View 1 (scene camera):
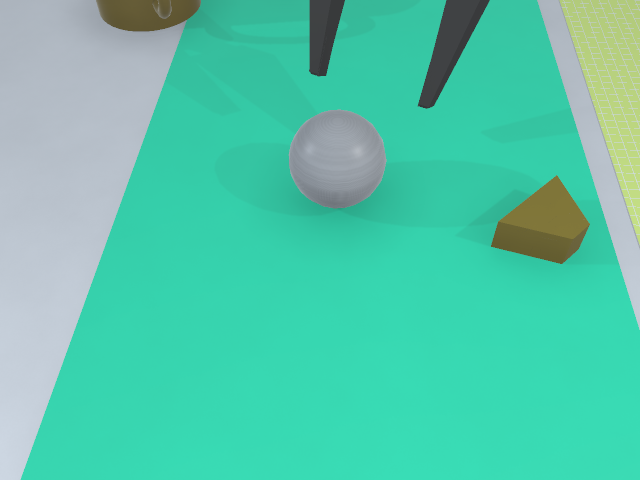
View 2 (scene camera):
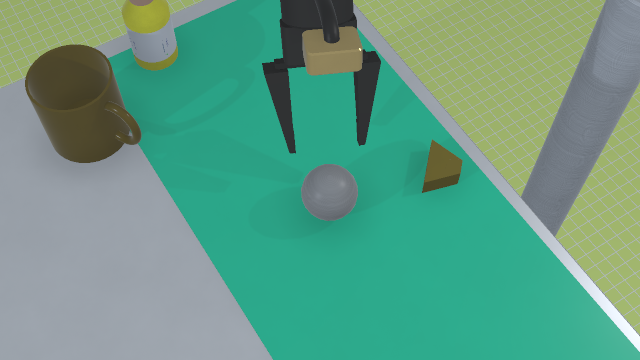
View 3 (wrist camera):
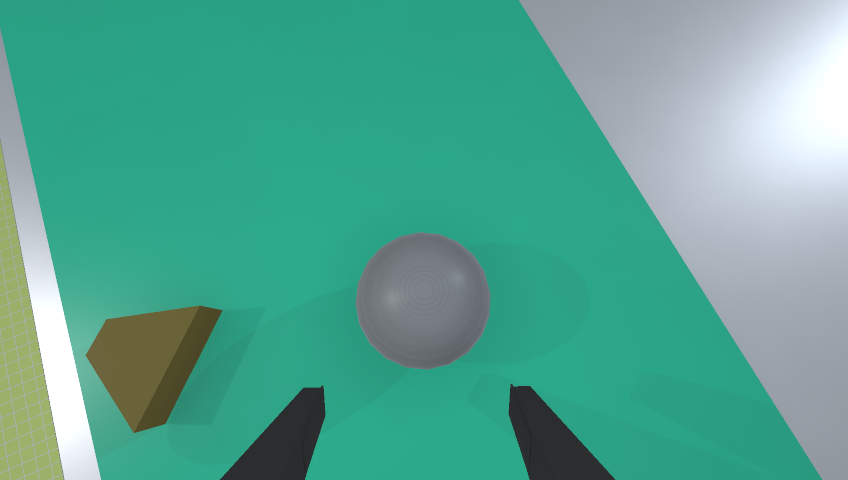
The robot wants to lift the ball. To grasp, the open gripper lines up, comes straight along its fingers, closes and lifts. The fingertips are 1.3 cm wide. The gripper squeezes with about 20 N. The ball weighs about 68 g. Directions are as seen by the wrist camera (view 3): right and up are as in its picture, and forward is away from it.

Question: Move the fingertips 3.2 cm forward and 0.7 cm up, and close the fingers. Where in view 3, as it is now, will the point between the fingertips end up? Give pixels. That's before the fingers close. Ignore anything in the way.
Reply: (418, 354)

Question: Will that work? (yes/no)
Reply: no

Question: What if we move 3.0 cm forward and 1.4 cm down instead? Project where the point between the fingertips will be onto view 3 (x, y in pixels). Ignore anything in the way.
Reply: (418, 403)

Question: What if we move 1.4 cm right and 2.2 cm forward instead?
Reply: (452, 378)

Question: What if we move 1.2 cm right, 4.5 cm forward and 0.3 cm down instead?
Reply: (444, 368)
